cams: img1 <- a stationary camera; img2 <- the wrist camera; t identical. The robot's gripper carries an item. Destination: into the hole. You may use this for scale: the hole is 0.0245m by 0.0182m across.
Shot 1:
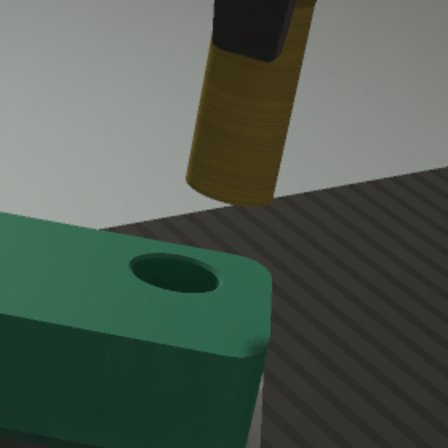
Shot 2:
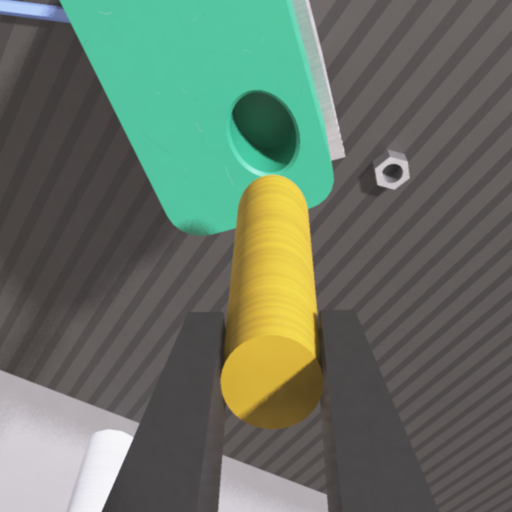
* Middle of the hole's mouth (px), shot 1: (176, 272)
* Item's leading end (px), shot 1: (228, 188)
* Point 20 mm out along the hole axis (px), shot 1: (187, 209)
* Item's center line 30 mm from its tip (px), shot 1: (249, 85)
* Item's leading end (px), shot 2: (272, 217)
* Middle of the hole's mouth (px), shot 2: (263, 135)
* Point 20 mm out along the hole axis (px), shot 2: (262, 168)
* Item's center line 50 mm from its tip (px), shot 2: (272, 363)
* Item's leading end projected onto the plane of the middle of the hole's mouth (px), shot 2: (273, 166)
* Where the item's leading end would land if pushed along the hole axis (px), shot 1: (210, 279)

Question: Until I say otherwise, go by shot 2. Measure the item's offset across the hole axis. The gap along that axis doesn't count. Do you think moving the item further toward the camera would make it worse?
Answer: No

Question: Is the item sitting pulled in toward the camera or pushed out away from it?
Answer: Pushed out away from the camera, 9 mm.

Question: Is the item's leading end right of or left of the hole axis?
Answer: Right

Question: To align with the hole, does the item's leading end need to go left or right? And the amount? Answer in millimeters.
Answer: Left, 3 mm

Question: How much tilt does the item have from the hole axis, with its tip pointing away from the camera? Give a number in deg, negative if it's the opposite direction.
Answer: 0

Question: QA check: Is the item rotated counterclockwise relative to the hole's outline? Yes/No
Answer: No

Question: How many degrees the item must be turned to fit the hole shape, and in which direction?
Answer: 16° counterclockwise

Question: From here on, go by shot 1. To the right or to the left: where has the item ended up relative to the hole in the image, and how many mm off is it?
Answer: To the right, 10 mm

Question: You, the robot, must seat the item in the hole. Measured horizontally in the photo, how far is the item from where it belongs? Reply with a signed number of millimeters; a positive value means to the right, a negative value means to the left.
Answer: +10 mm
